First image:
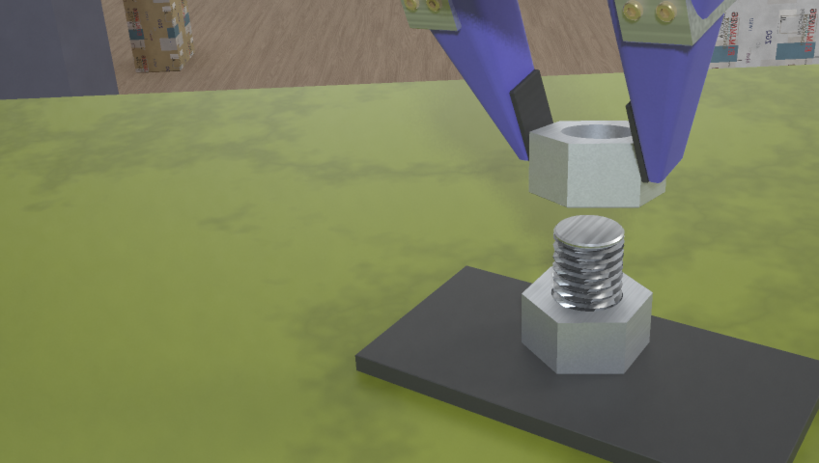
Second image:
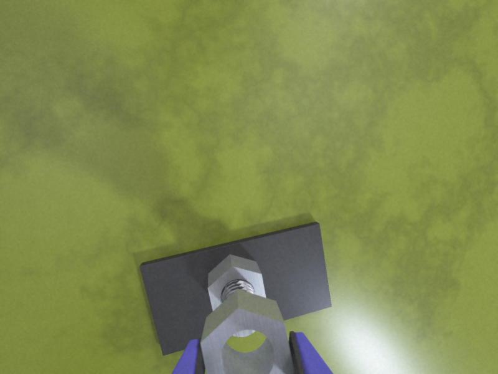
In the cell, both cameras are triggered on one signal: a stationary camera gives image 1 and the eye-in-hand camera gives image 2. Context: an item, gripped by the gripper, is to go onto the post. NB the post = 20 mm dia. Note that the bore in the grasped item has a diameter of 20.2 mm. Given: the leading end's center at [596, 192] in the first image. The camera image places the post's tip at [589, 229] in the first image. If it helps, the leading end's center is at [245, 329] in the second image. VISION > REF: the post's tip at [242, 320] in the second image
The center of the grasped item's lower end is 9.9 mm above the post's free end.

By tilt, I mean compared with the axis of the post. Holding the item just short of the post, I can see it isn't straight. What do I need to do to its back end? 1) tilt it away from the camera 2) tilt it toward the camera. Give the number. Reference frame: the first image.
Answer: 2

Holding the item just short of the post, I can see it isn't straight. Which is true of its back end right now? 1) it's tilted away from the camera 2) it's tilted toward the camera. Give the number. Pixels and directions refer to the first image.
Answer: 1

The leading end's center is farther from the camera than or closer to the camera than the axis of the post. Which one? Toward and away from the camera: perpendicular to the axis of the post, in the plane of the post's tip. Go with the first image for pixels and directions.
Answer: farther

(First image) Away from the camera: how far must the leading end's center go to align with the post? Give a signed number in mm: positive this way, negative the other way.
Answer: -3

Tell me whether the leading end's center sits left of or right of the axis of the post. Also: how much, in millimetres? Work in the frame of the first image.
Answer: 2 mm right

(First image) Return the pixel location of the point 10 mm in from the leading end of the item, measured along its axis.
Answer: [597, 156]

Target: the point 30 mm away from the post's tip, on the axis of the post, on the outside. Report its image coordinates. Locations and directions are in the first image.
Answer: [592, 126]

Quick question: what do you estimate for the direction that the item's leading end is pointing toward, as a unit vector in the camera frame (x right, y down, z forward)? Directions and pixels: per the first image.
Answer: [0.02, 0.96, 0.29]

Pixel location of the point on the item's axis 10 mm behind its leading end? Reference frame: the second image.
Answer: [246, 344]

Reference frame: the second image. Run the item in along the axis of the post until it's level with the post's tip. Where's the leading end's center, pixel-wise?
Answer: [242, 314]

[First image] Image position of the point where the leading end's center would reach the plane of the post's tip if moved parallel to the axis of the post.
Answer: [595, 225]

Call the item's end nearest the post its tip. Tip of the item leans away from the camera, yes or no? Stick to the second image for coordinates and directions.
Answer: Yes

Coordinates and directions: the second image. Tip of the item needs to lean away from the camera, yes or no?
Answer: No

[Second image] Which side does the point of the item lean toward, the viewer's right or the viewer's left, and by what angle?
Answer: The viewer's right, 4.1°
